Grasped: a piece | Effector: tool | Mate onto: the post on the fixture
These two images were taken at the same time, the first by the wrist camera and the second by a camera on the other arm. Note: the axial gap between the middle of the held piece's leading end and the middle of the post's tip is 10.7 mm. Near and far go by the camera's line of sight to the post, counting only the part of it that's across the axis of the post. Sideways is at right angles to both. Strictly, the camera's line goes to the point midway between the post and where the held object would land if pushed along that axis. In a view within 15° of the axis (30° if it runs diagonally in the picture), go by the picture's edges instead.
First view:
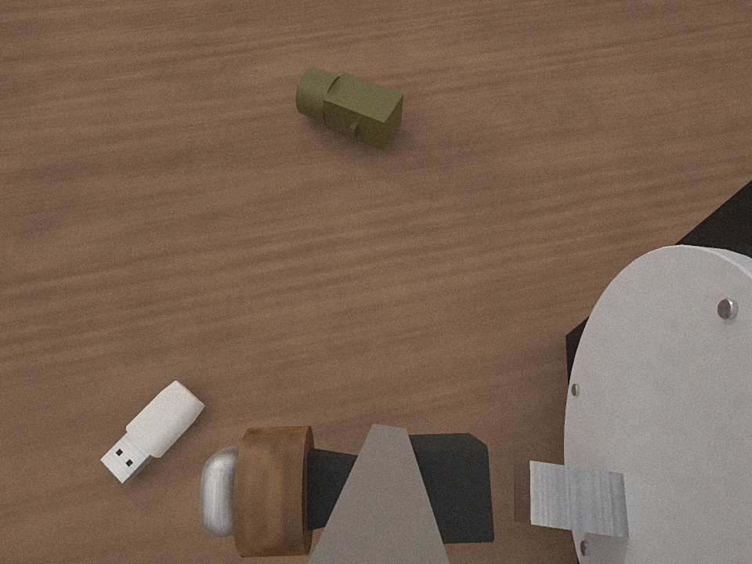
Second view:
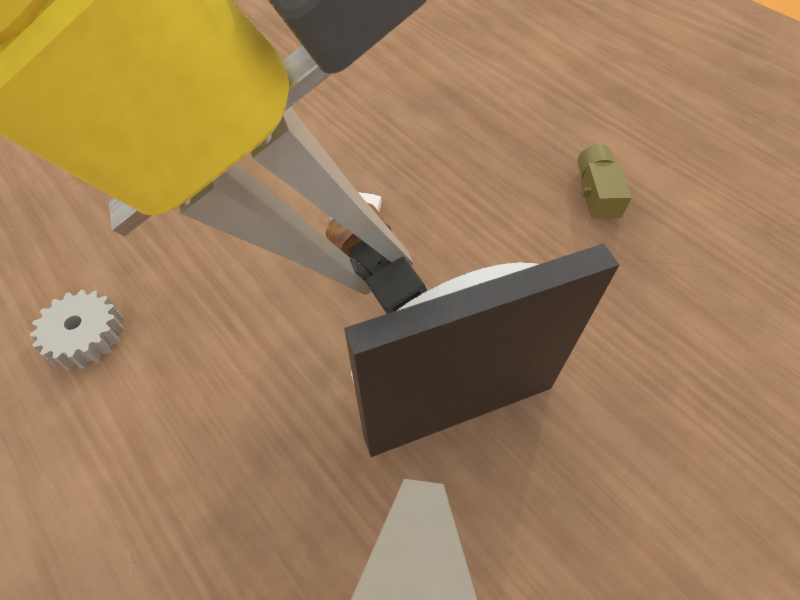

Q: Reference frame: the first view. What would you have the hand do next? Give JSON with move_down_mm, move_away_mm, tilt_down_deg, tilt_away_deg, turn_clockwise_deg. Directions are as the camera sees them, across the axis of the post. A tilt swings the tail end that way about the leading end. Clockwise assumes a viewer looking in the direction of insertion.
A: {"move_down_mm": 1.0, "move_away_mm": -0.5, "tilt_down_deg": -9, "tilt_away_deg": 0, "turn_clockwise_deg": -15}

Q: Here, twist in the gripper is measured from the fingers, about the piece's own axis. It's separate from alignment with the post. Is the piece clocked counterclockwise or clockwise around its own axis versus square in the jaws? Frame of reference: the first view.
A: counterclockwise
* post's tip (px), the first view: (521, 491)
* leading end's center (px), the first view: (480, 482)
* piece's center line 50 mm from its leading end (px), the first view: (292, 488)
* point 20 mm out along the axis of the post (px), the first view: (445, 481)
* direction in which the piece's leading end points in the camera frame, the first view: [1.00, -0.03, 0.01]
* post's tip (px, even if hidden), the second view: (415, 324)
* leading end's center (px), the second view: (409, 306)
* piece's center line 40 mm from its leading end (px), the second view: (370, 250)
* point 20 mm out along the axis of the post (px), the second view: (400, 291)
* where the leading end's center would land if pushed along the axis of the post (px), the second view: (417, 324)
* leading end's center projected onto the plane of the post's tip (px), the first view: (521, 487)
